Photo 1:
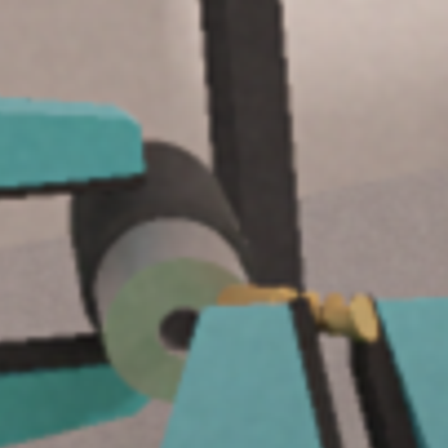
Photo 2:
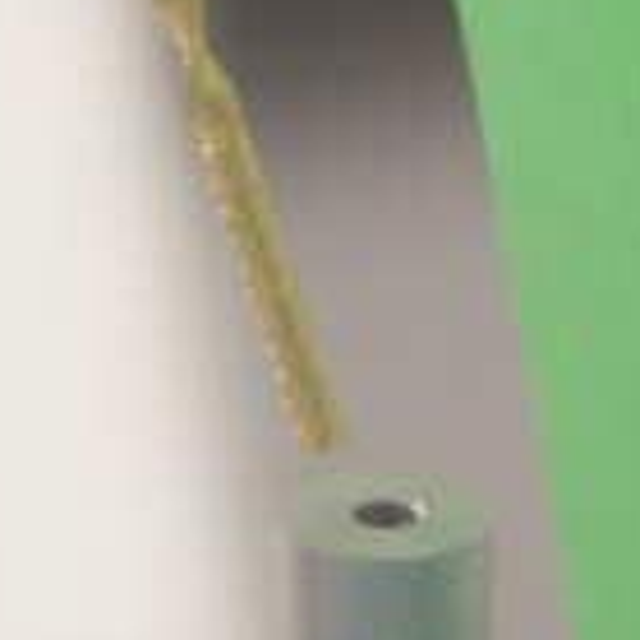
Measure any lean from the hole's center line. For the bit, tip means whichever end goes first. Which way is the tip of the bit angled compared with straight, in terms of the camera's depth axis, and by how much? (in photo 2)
Toward the camera, 2.1°
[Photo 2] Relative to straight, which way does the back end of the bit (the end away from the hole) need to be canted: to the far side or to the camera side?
Camera side
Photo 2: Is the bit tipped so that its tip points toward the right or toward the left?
Its tip points toward the right.
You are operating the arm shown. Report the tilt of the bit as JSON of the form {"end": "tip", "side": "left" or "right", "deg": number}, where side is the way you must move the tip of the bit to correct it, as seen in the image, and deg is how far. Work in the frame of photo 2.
{"end": "tip", "side": "left", "deg": 17.2}
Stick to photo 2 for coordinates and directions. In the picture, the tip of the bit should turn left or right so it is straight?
left
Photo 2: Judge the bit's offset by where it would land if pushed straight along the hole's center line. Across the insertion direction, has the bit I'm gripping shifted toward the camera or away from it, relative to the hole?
It has shifted away from the camera.
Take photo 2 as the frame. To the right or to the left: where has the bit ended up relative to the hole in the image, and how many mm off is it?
To the left, 4.0 mm
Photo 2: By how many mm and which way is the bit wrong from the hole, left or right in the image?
4.0 mm left
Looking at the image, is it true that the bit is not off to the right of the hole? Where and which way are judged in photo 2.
Yes
